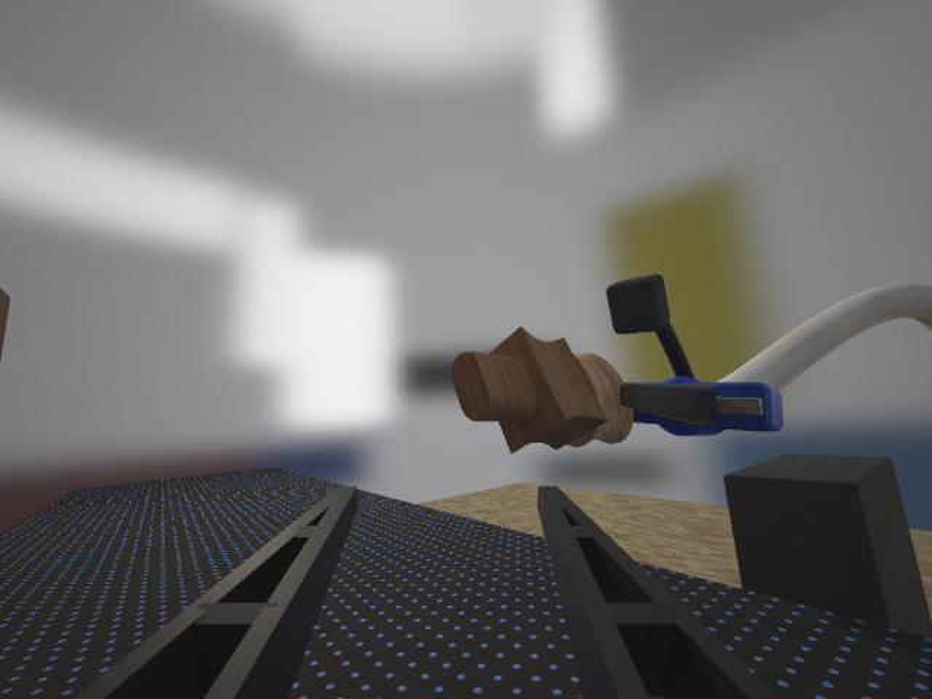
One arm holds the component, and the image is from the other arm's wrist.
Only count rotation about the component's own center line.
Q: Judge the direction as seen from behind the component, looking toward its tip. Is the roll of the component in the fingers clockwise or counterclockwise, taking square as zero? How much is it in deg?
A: Clockwise, 31°
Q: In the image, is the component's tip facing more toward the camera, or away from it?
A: Toward
